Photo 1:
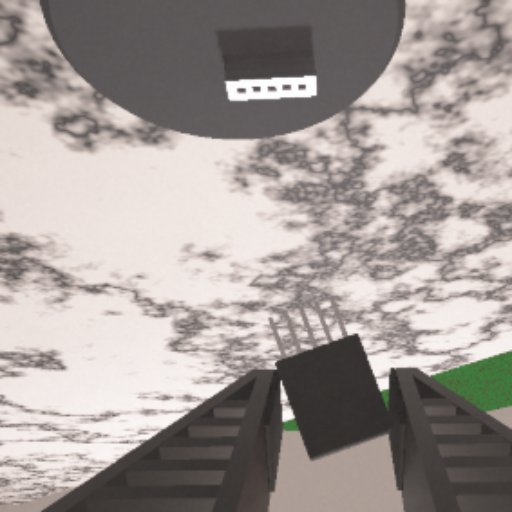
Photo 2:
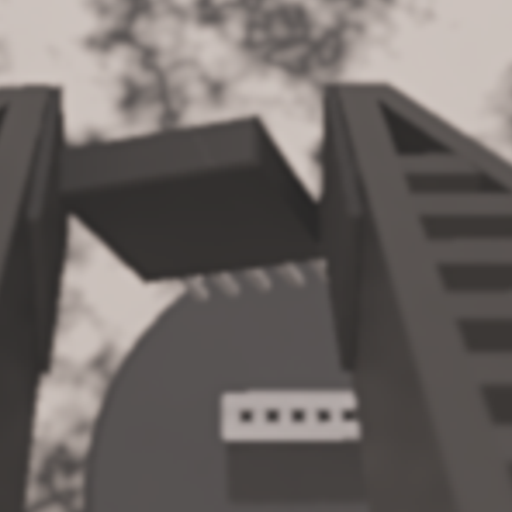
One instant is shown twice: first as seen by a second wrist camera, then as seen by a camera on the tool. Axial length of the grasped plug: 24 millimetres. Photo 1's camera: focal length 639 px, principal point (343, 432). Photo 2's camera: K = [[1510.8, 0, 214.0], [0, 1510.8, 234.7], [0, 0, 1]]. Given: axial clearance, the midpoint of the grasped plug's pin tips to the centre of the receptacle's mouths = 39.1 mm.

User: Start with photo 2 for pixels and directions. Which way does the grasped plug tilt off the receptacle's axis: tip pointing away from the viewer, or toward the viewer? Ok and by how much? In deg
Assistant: toward, 2°

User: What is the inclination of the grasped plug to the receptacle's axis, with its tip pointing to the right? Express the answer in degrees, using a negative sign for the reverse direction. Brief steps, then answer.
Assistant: Tip at (265, 286)
20 mm back along its center line: (172, 178)
If it were straight, that would be at (254, 175)
The difference has a component of 82.4 px to the left
At about 15.62 px/mm, that's 82.4 / 15.62 = 5.3 mm
Its rear end leans asin(5.3 / 20) = 15° that way, so its tip points to the right
Final answer: 15
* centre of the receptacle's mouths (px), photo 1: (271, 88)
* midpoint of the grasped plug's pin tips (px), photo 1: (300, 307)
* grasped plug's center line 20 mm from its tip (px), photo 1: (344, 424)
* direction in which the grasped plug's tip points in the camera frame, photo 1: [-0.35, -0.93, 0.12]
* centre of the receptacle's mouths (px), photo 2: (298, 415)
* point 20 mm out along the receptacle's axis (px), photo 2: (294, 352)
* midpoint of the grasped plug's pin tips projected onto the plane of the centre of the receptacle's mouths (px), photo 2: (279, 426)
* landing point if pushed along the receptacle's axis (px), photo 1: (282, 83)

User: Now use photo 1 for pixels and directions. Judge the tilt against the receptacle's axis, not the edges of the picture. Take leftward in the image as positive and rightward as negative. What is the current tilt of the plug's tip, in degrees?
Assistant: 15°
